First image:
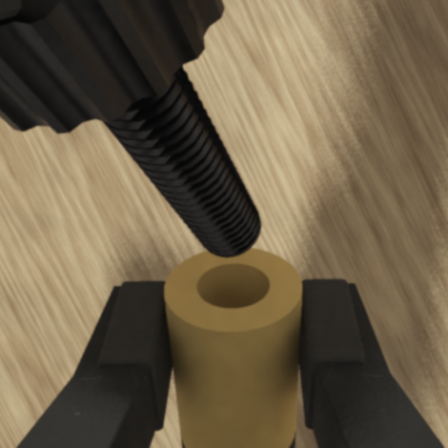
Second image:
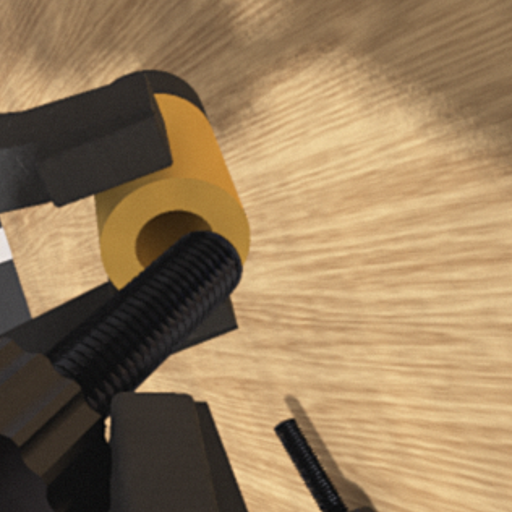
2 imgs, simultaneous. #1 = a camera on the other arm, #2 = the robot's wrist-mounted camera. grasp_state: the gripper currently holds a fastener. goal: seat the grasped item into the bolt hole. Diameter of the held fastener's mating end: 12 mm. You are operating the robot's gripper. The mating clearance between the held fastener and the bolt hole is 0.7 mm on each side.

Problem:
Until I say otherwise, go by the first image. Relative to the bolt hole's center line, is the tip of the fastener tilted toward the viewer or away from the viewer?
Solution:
away

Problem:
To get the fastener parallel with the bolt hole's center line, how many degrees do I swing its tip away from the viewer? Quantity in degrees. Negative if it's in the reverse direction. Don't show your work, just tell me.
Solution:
-32

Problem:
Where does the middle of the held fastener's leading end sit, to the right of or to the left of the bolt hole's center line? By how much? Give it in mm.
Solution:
0.1 mm left

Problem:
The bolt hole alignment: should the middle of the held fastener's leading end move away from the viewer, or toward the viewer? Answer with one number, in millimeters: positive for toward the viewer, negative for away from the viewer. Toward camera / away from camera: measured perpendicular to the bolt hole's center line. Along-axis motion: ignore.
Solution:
4.7

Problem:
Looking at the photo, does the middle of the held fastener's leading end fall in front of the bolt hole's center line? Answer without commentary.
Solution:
no

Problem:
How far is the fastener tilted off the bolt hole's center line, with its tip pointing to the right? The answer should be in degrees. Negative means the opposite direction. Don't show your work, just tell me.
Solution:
15

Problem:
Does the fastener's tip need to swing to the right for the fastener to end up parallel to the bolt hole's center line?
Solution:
no
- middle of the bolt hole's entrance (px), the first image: (233, 284)
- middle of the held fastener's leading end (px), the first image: (231, 229)
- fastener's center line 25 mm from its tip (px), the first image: (183, 155)
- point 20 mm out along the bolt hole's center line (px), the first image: (230, 187)
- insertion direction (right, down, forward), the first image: [0.01, 0.86, 0.51]
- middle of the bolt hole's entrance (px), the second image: (174, 245)
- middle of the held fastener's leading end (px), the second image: (209, 262)
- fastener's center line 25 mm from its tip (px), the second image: (130, 336)
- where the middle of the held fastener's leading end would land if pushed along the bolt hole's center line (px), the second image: (201, 234)
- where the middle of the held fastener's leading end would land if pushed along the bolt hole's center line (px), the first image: (232, 269)

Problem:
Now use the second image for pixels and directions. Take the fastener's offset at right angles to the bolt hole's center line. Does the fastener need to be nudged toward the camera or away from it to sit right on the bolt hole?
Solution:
Away from it

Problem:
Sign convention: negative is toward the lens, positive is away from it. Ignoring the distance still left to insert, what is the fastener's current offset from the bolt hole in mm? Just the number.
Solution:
-0.7
